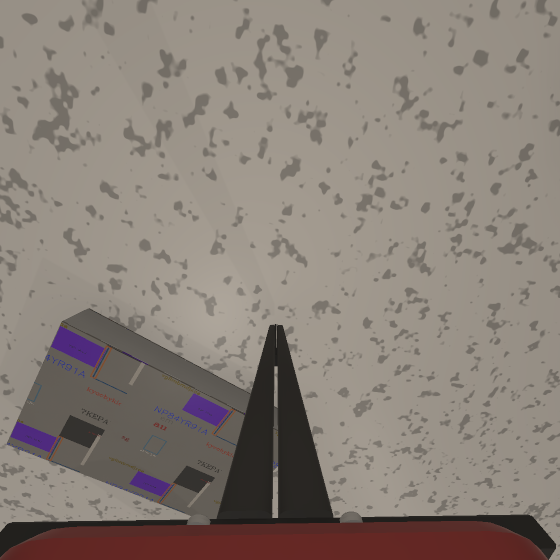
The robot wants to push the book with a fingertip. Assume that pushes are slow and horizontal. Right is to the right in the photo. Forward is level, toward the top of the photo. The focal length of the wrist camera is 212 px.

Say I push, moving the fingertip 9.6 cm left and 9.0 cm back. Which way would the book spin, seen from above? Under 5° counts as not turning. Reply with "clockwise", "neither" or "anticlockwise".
neither

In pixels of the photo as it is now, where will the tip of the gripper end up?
(162, 425)
